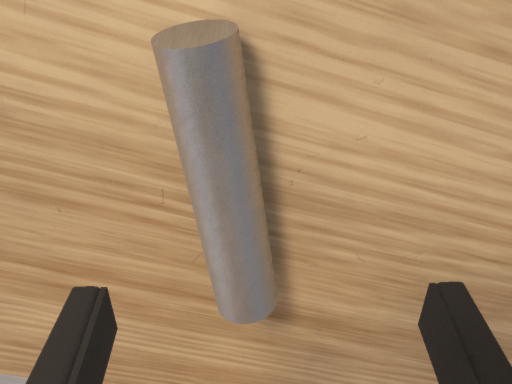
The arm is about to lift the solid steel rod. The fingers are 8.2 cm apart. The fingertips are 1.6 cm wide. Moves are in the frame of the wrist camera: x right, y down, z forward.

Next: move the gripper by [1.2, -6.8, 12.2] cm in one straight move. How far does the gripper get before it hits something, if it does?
About 9.5 cm

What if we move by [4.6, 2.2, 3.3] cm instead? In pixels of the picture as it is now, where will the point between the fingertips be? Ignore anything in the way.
[404, 349]

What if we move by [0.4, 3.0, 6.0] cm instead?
[273, 345]

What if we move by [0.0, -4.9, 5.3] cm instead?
[264, 140]

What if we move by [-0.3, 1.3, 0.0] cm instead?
[258, 355]

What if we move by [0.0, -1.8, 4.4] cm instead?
[265, 227]

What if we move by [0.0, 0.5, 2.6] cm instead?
[266, 303]
